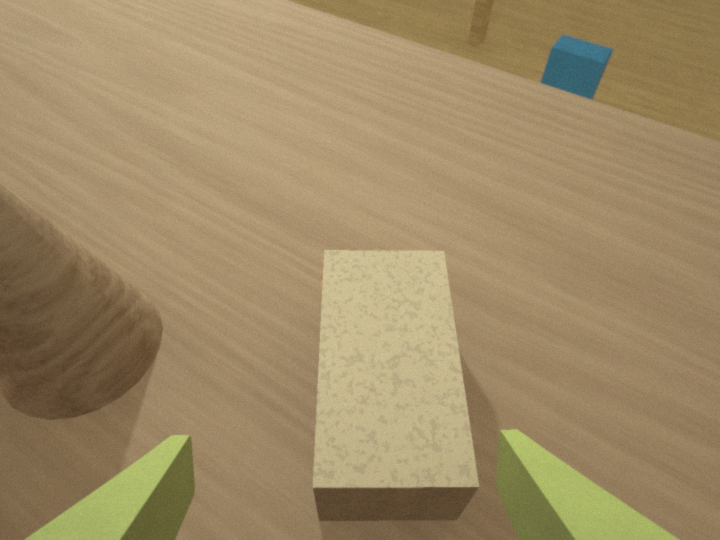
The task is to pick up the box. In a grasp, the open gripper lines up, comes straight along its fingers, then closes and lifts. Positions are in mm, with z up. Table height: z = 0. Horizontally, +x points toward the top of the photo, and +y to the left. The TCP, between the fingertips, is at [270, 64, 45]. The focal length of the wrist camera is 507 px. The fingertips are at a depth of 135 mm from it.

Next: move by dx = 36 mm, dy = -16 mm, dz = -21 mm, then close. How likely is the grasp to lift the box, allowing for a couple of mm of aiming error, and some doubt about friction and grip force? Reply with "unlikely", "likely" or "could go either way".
likely

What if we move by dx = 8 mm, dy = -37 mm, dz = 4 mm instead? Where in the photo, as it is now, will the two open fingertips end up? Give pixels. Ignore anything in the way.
[332, 429] and [629, 424]

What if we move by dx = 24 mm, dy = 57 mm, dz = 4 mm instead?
[8, 371] and [292, 367]

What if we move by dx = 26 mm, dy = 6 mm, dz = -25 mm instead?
[208, 409] and [448, 406]

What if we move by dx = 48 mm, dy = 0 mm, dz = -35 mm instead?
[241, 364] and [454, 361]

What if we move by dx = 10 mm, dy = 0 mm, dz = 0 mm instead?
[200, 427] and [491, 423]

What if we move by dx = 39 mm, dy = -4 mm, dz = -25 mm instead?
[243, 373] and [472, 370]
